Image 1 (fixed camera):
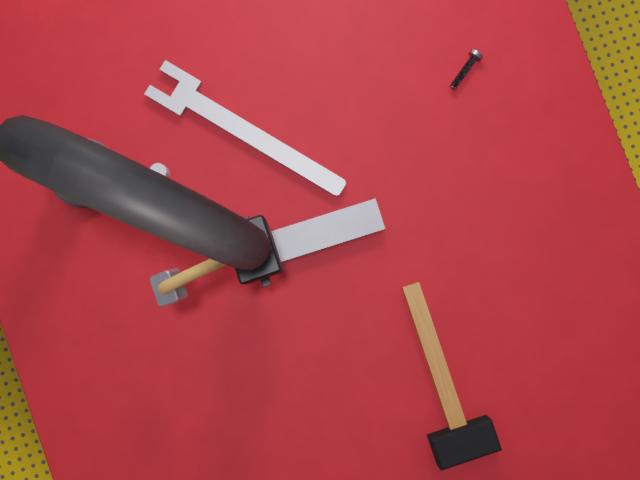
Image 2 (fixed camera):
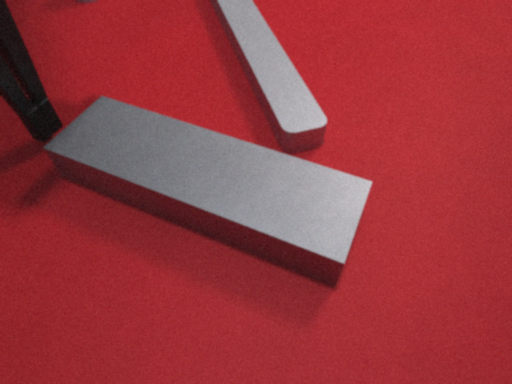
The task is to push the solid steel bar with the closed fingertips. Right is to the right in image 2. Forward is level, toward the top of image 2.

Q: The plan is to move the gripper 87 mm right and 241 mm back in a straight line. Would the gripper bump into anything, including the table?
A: Yes
